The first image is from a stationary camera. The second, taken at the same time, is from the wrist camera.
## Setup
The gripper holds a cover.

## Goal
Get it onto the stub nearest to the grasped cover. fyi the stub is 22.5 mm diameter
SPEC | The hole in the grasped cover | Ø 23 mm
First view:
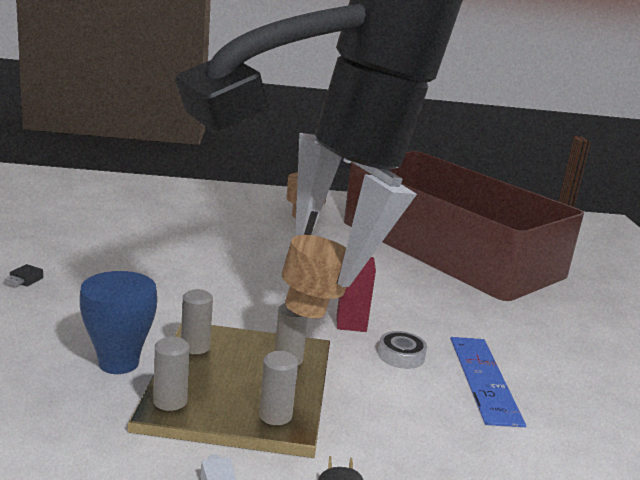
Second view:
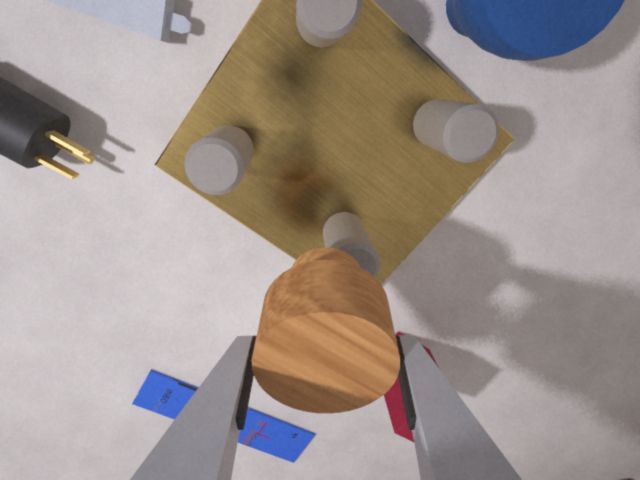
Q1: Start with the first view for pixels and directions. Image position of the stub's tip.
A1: (293, 307)
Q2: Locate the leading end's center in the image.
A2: (305, 307)
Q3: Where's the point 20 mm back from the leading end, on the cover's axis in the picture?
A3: (312, 283)
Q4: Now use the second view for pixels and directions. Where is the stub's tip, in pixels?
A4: (355, 268)
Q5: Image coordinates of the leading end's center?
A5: (325, 277)
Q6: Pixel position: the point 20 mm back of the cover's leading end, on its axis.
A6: (325, 309)
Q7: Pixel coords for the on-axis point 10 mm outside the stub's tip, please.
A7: (358, 278)
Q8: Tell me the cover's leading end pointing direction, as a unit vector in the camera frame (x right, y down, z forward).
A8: [0.00, -0.52, 0.85]
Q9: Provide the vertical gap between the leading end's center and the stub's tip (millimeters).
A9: 6
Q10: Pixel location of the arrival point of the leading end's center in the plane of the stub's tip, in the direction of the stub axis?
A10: (324, 270)
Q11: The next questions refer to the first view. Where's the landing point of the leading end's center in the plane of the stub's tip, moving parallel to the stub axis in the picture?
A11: (304, 315)
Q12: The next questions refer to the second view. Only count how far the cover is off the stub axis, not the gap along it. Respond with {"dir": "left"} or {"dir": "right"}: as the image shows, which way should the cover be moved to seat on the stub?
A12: {"dir": "right"}
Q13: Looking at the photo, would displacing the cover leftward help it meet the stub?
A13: No
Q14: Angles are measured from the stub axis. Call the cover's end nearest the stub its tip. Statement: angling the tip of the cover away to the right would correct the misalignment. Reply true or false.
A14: false
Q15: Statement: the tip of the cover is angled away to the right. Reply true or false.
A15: true
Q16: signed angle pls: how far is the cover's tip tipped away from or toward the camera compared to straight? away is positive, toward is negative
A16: -9°
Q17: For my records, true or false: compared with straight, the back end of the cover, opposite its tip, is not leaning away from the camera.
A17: False
